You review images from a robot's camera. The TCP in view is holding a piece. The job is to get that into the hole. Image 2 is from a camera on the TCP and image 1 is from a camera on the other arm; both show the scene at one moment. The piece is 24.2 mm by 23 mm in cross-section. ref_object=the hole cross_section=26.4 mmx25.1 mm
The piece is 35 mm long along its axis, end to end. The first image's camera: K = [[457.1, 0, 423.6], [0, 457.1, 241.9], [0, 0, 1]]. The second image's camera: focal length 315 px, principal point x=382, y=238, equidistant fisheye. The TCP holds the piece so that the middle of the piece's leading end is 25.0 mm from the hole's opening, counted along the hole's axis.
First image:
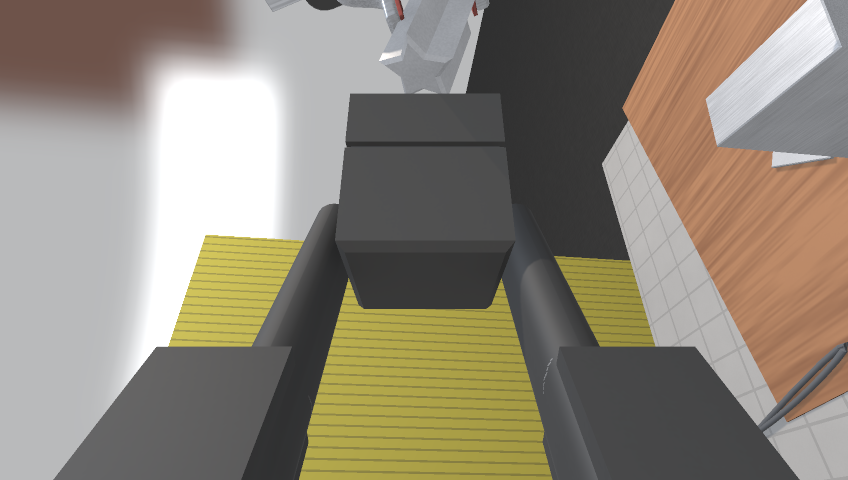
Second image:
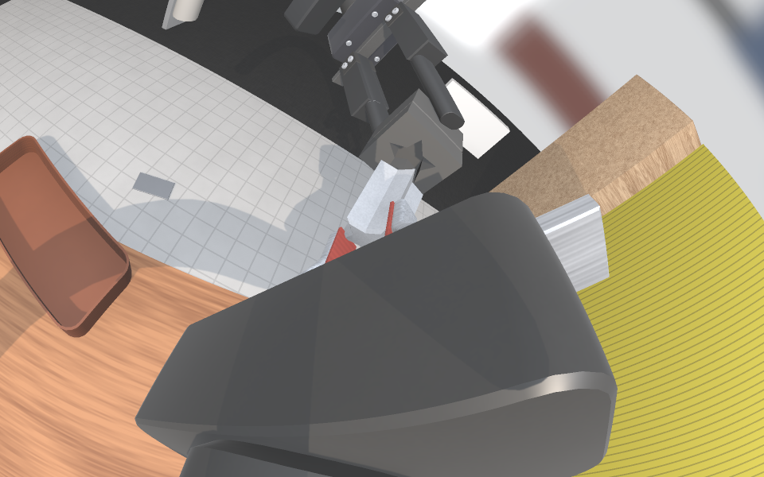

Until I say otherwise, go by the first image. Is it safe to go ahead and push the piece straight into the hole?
No. Tilt the piece's back end 16° to the left, pivoting on its leading end. Turn it 15° anticlockwise, as seen from its back end. Move the piece 2 mm to the right and 3 mm further from the camera. Then slide it straight in.
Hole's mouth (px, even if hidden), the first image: x=424, y=144
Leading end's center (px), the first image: x=417, y=73
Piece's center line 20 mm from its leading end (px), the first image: x=434, y=32
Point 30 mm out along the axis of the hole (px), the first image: x=424, y=70
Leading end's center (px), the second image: x=398, y=179
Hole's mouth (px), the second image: x=409, y=160
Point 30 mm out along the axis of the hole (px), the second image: x=398, y=193
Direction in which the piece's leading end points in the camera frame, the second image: [0.38, -0.78, 0.50]
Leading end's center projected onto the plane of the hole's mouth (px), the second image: x=407, y=153
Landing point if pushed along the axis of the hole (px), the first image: x=416, y=136
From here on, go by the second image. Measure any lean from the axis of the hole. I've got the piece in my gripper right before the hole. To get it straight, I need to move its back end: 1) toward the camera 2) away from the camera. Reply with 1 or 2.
1
